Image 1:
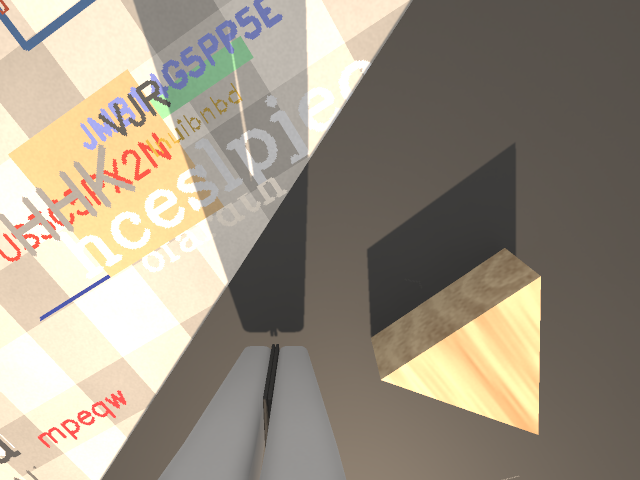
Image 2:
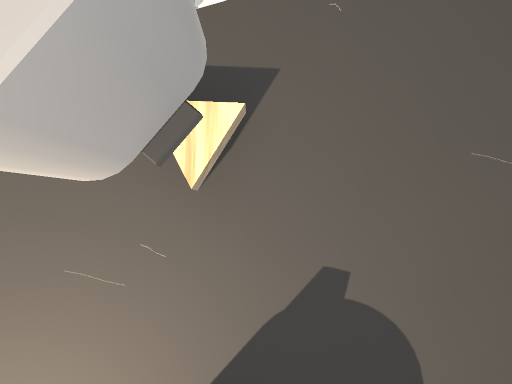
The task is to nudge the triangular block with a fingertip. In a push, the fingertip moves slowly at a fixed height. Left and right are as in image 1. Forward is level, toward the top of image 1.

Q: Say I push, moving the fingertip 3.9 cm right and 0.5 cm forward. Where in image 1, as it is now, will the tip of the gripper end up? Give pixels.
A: (424, 348)

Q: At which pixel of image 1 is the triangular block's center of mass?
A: (472, 345)

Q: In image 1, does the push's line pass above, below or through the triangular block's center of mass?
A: Through it

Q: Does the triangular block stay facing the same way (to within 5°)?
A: Yes.

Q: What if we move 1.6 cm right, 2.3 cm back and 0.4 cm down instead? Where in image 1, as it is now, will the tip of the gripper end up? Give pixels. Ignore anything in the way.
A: (335, 424)
